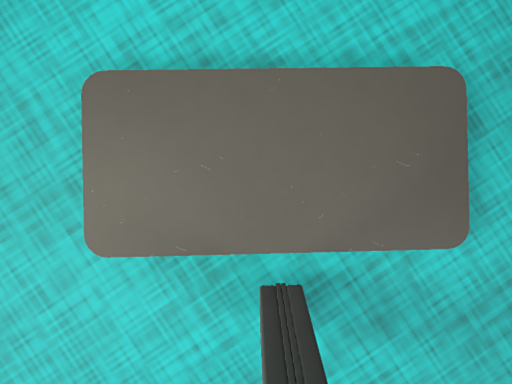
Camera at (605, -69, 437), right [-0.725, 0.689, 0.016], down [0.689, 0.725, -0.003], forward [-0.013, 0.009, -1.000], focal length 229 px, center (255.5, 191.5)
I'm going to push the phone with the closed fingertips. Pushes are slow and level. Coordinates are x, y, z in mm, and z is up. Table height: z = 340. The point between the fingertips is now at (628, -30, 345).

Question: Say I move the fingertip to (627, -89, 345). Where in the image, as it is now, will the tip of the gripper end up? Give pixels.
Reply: (179, 193)

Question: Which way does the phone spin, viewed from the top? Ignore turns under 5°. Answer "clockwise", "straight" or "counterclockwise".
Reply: clockwise

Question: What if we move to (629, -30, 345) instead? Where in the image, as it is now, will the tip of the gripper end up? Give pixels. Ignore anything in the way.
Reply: (278, 303)
